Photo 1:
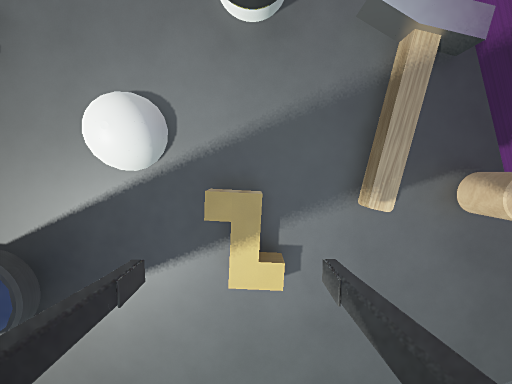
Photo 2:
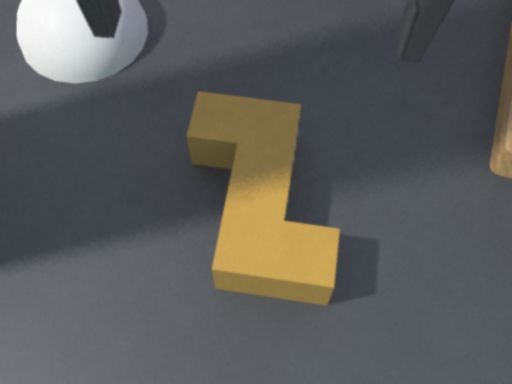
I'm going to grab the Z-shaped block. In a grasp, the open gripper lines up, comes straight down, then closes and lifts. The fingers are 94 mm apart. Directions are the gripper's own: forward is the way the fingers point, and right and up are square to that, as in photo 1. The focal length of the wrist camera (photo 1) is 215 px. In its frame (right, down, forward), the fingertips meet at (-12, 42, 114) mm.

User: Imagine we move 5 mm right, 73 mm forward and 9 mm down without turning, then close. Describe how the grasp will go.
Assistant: The fingers miss it, and close on air.

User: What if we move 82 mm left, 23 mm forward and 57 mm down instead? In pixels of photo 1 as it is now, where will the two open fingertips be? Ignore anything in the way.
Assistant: (41, 337) and (185, 336)

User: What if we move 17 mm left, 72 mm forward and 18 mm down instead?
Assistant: (167, 252) and (275, 252)

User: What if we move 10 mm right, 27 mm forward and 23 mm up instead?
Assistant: (179, 216) and (324, 216)

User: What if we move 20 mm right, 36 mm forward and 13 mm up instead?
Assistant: (199, 228) and (335, 227)
